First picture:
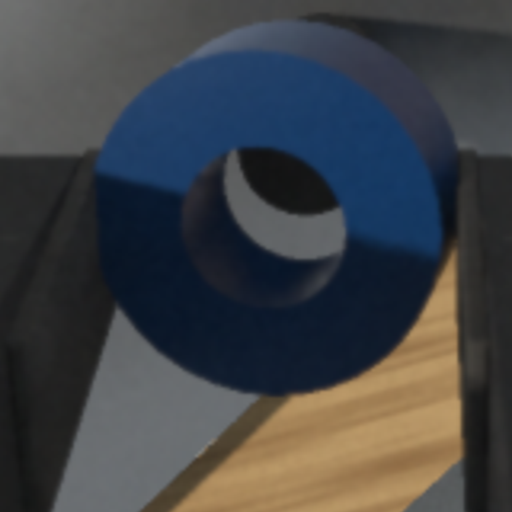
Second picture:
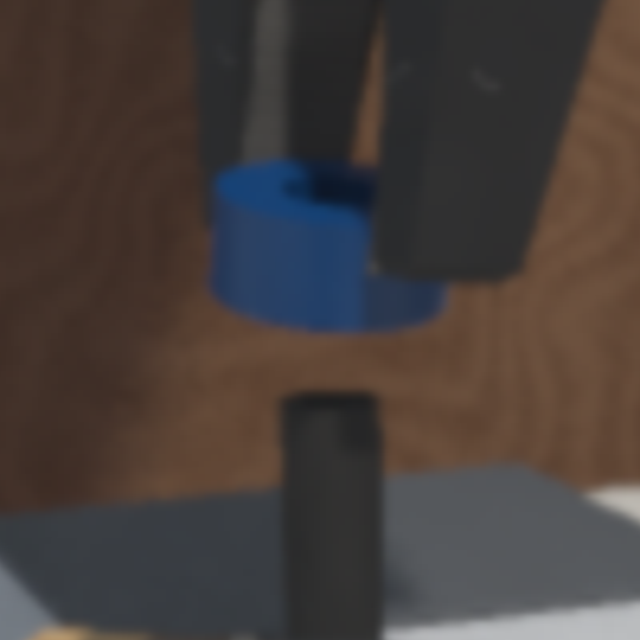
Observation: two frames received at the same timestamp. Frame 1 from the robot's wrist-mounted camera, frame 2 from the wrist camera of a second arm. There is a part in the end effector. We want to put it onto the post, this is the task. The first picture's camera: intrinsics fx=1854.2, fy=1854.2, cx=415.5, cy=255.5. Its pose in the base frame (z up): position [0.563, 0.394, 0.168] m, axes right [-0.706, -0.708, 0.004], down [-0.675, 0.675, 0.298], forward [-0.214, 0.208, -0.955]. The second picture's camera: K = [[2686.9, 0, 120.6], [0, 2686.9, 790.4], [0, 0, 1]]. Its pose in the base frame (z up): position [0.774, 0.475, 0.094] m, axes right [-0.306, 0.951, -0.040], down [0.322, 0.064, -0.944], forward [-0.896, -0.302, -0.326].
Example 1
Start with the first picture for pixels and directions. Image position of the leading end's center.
(300, 185)
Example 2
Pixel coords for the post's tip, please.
(305, 150)
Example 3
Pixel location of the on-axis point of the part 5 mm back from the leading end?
(280, 207)
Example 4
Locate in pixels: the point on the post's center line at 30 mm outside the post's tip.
(273, 294)
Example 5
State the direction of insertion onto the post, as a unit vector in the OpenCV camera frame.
[0.00, -0.30, 0.95]
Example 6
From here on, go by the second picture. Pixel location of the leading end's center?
(327, 296)
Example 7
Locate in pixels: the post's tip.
(330, 398)
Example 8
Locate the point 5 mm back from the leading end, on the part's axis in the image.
(332, 240)
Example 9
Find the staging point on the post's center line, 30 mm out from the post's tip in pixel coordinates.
(325, 43)
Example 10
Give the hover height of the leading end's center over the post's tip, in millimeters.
9 mm
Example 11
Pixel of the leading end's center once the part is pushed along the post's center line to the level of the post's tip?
(329, 398)
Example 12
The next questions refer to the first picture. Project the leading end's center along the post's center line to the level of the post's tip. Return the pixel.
(307, 150)
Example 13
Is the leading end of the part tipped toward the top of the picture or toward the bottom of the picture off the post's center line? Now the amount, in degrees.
up, 1°
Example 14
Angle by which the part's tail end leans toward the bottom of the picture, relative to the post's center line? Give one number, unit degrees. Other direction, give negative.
1
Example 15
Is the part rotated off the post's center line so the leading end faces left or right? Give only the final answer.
right
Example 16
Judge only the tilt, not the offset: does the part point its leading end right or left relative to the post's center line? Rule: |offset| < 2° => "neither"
right
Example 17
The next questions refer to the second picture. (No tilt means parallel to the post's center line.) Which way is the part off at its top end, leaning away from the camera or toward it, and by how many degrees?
Toward the camera, 8°
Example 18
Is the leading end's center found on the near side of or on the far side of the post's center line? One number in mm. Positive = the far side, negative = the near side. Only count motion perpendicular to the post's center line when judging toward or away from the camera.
0
